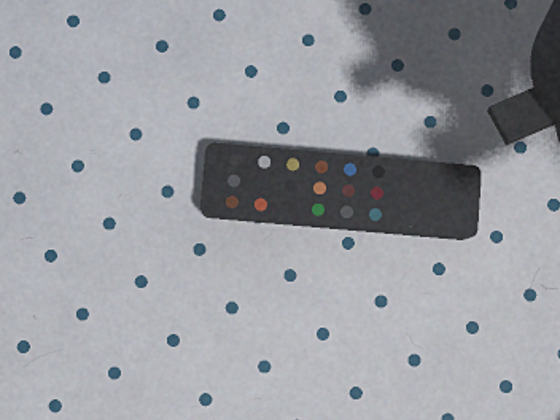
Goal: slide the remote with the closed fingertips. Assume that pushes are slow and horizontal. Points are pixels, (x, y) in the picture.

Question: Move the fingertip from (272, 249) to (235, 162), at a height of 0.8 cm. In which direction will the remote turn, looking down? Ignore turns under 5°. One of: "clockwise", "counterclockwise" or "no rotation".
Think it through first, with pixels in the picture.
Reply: In the picture, it goes mostly up.
The center of mass is at (339, 191).
The push's line passes left of the center of mass.
Pushing up, left of the center of mass, turns it clockwise.
Answer: clockwise
